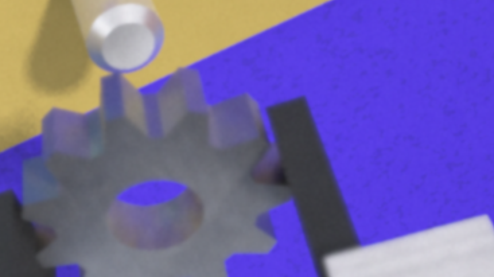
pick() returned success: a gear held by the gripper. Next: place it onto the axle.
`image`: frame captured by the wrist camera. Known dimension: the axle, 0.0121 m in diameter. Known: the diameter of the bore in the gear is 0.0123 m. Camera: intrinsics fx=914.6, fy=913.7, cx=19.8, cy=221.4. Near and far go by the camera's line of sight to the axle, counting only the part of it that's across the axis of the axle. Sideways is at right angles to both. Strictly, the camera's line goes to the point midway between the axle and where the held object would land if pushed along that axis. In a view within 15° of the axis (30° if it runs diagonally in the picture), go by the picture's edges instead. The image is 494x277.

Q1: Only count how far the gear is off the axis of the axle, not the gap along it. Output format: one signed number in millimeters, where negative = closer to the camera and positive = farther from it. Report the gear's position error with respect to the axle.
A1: 3
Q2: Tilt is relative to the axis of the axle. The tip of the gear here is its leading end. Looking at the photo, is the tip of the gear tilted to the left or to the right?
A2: To the right.
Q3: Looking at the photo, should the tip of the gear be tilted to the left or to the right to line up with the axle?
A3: To the left.
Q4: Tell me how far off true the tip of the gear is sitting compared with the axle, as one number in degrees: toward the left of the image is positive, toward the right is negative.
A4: -7°
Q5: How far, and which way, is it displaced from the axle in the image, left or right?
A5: 3 mm left
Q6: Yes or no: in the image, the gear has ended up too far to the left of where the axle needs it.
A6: Yes
